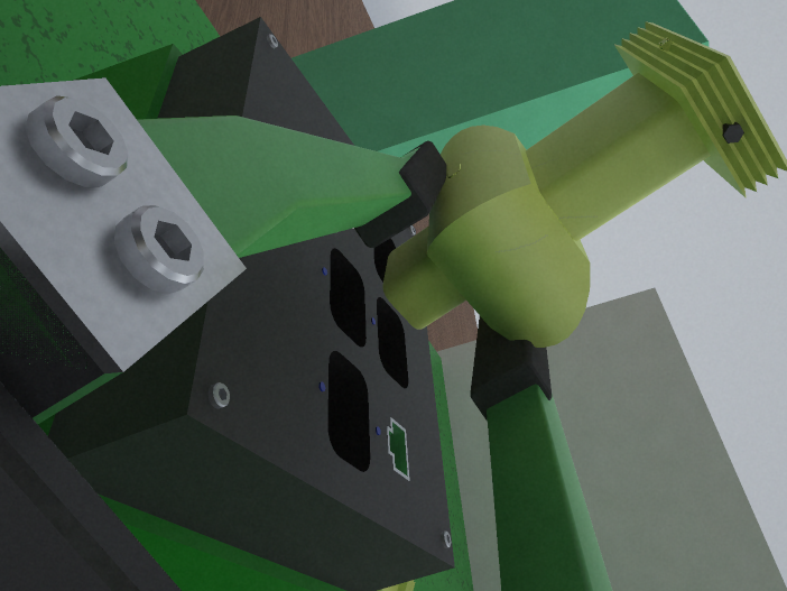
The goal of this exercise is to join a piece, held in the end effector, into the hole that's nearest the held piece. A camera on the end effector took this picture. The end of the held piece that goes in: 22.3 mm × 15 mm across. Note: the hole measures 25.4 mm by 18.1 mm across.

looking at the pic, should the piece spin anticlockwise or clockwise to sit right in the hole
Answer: anticlockwise

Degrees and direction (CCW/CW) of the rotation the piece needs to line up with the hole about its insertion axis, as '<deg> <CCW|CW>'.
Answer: 22 CCW

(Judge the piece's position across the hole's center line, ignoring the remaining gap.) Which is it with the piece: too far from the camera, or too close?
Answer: Too close to the camera, 4.0 mm.

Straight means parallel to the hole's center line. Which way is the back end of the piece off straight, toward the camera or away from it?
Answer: Toward the camera, by 4°.

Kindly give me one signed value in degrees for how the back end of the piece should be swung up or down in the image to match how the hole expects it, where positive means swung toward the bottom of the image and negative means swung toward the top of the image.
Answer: +12°

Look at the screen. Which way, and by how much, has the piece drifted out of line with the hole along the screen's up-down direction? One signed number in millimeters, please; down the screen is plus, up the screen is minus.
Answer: +3.7 mm

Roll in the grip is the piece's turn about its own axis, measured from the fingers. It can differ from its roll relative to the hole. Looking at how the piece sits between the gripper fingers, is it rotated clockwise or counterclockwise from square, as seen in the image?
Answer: Counterclockwise
